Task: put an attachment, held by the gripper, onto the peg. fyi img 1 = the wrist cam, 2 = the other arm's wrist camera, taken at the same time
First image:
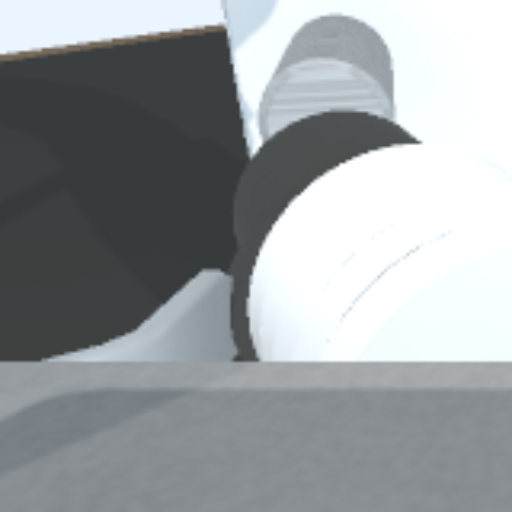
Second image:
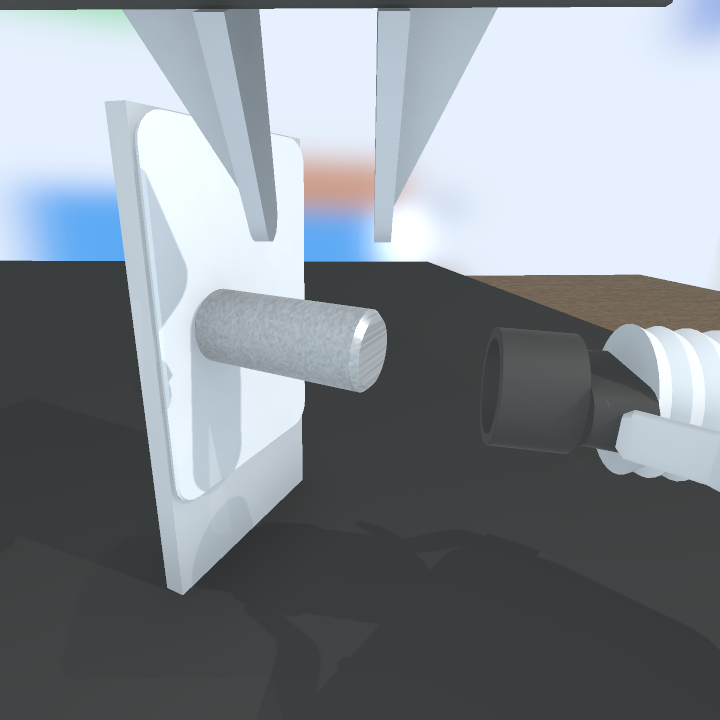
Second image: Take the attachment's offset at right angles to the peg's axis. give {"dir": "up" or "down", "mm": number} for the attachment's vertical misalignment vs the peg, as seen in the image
{"dir": "down", "mm": 3.5}

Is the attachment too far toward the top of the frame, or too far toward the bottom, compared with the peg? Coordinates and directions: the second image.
Too far toward the bottom

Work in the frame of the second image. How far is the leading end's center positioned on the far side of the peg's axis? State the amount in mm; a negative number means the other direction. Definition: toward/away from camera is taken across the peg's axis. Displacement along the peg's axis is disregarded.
5.1

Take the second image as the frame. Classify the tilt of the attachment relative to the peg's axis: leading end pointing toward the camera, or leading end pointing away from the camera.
toward

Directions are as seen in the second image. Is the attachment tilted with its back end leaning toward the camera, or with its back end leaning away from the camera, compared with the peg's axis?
away

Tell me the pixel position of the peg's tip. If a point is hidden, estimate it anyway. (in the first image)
(327, 126)

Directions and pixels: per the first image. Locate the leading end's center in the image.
(342, 210)

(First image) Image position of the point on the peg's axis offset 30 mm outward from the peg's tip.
(317, 173)

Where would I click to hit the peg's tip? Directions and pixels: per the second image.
(373, 352)

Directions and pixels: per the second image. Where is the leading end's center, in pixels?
(489, 385)

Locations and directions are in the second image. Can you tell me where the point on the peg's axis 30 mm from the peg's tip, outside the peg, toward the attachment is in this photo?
(473, 369)

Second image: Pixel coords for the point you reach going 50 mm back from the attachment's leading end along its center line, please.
(679, 404)

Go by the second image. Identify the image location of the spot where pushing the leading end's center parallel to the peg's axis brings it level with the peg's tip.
(377, 364)

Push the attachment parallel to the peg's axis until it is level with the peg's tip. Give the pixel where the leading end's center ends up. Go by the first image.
(349, 150)
